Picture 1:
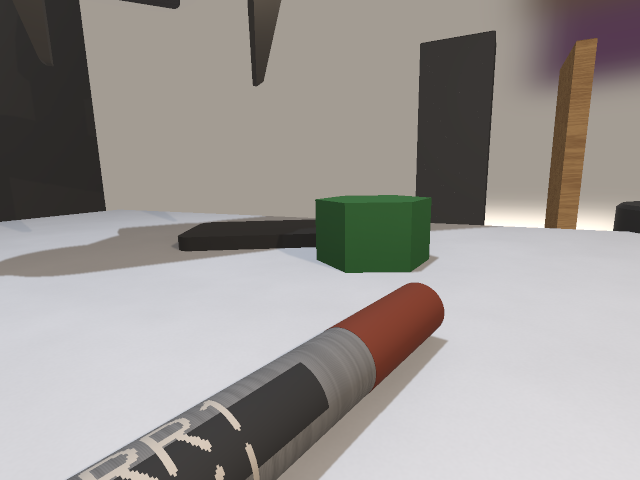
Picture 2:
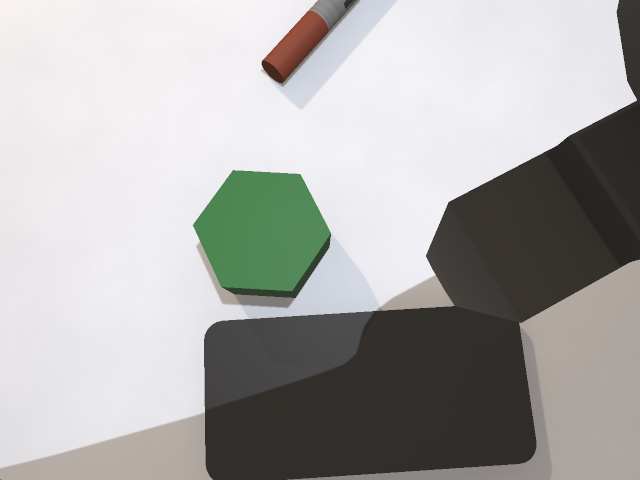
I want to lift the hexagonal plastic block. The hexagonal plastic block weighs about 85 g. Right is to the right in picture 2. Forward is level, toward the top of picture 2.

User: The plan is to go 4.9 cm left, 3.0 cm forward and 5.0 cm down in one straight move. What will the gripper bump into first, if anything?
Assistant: Nothing
